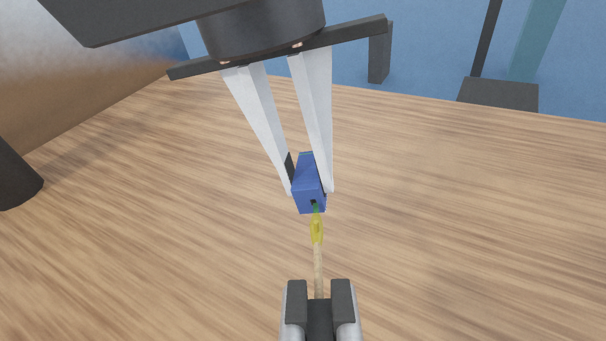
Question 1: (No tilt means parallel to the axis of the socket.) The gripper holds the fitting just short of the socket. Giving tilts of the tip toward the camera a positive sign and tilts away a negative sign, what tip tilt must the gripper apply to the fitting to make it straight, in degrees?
+12°

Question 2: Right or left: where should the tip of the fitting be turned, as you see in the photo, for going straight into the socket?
right

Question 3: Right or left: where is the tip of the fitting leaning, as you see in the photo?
left

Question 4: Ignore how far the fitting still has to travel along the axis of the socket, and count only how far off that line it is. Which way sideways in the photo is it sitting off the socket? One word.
right
